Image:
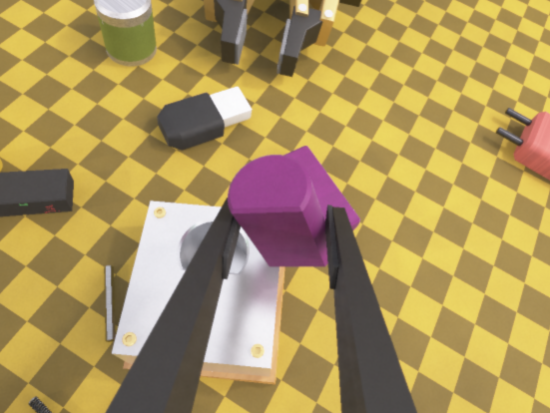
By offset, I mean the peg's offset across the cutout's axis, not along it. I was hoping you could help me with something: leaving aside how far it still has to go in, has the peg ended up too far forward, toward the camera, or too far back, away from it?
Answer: forward
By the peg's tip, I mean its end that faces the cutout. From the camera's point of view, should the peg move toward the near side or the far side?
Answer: Toward the far side.
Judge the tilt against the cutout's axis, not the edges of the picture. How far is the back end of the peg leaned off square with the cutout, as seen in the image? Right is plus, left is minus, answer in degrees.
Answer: -14.8°
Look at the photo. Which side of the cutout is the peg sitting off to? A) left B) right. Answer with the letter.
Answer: B
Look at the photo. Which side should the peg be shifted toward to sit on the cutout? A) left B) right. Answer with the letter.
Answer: A
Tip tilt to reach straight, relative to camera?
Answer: 2.9° away from the camera.
